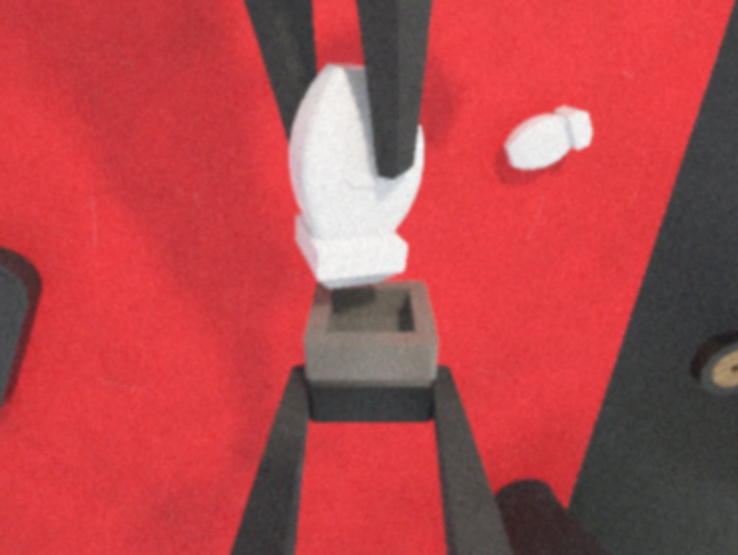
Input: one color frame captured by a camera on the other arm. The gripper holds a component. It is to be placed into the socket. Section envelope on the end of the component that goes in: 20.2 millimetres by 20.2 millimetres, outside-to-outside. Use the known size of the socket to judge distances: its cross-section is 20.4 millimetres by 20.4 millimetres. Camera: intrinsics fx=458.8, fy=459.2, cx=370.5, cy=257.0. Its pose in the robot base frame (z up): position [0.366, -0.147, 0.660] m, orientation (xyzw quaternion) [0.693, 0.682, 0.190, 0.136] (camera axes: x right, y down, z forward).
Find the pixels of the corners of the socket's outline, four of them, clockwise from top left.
(332, 288), (409, 288), (416, 332), (325, 332)

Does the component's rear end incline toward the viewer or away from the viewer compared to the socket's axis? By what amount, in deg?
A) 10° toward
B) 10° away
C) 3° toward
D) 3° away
C

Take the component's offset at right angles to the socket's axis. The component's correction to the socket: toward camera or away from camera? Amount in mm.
Toward camera, 3 mm.

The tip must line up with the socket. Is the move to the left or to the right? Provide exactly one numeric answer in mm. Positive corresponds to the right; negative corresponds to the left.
6

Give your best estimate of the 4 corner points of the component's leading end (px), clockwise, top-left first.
(315, 263), (360, 259), (377, 282), (329, 288)

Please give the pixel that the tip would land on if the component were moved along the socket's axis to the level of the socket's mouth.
(346, 303)

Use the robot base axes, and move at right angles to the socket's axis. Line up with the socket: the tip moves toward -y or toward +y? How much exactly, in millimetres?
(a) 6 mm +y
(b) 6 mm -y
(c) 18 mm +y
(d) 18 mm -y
a

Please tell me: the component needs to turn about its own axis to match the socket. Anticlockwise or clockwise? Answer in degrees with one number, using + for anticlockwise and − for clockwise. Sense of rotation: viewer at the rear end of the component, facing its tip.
-22

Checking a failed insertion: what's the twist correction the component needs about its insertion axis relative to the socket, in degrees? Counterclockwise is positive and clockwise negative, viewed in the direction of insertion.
-22°

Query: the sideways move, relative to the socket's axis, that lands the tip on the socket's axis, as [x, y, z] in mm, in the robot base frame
[-0.1, 5.9, 3.1]

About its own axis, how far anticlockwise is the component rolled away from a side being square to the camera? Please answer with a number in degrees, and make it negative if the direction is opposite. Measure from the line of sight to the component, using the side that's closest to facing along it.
21

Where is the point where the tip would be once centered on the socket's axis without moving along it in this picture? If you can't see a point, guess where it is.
(370, 278)

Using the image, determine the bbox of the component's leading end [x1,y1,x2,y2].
[315, 259, 377, 288]

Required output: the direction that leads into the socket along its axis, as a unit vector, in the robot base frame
[1.00, 0.00, 0.03]

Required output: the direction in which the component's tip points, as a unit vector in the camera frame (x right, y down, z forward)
[-0.10, 0.88, 0.46]

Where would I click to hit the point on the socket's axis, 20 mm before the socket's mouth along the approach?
(370, 233)

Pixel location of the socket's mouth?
(370, 309)

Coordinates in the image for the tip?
(345, 272)

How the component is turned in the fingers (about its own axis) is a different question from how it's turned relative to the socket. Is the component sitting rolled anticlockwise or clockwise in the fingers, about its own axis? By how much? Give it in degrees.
29° clockwise

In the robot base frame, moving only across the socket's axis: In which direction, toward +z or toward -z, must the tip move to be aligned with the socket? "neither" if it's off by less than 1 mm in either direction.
+z

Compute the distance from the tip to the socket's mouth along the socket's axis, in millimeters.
9
